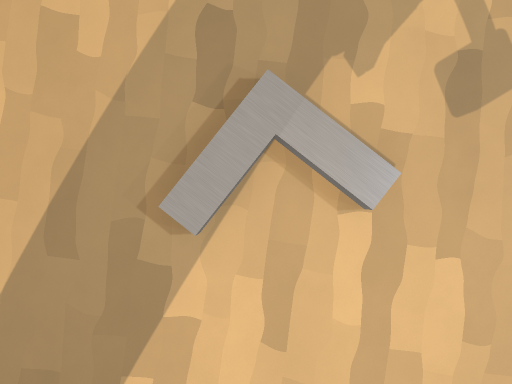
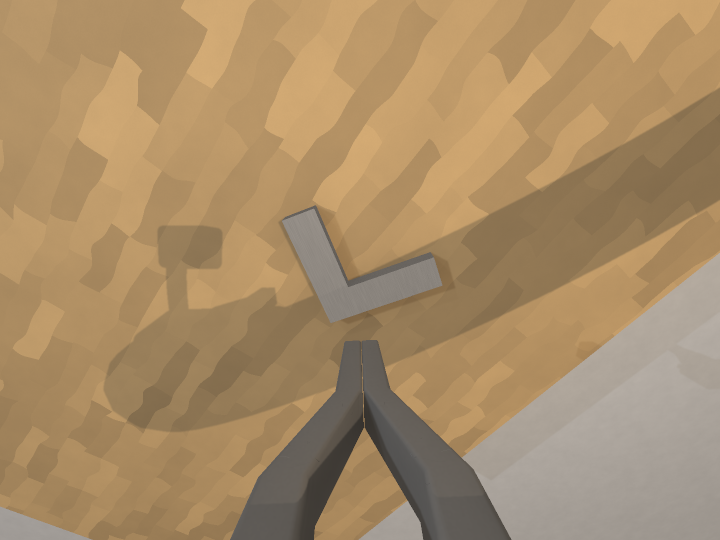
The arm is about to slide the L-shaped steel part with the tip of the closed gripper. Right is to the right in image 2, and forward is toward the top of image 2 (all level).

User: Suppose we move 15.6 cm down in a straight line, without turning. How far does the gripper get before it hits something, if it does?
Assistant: All the way
